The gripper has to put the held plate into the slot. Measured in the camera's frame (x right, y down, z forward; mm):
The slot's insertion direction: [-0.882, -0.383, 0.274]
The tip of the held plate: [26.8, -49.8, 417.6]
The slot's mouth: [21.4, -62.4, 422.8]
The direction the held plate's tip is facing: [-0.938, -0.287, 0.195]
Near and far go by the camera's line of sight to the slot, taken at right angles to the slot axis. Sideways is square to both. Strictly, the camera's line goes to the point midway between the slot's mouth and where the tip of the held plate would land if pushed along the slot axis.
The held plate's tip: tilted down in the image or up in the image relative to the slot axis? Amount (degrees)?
6 deg down
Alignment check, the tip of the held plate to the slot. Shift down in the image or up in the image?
Up
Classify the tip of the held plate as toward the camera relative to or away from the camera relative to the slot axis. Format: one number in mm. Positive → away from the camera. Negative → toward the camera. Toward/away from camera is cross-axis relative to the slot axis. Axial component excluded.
-3.6
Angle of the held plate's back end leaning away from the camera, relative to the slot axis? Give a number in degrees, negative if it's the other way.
5
